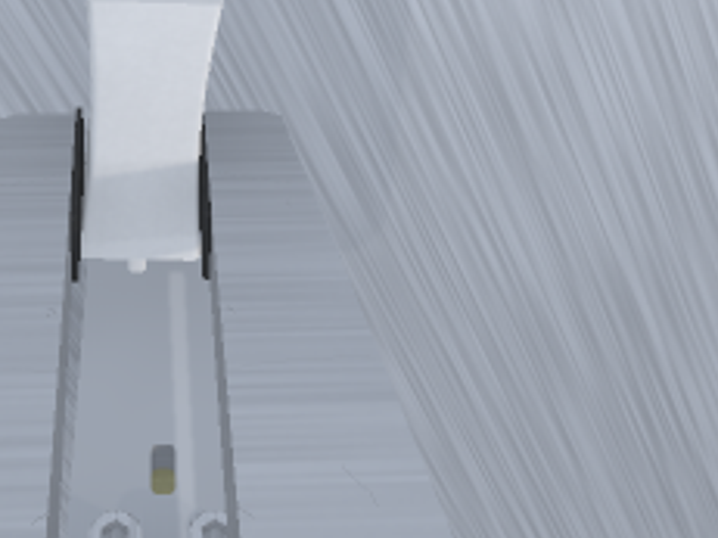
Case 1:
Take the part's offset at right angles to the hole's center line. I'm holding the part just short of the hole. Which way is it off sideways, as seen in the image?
Left.
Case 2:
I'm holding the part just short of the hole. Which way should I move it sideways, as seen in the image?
Right.
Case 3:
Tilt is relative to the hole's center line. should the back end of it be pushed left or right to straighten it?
left
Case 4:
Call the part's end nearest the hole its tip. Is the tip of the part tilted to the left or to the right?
The tip is tilted to the left.
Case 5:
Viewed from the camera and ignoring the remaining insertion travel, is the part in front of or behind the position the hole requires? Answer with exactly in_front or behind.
behind
